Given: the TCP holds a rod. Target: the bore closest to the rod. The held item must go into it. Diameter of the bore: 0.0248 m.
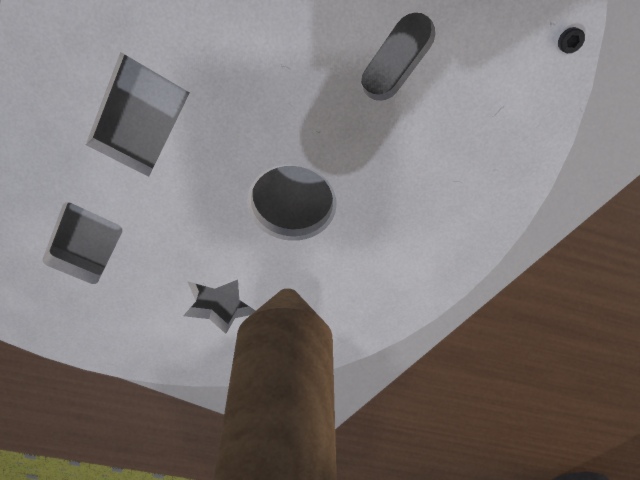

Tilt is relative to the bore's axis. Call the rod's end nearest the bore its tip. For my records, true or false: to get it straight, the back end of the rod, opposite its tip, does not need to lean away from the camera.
True

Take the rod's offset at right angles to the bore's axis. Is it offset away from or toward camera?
Away

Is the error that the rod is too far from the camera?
Yes

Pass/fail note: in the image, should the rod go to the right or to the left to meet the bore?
To the left

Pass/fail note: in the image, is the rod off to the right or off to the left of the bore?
Off to the right
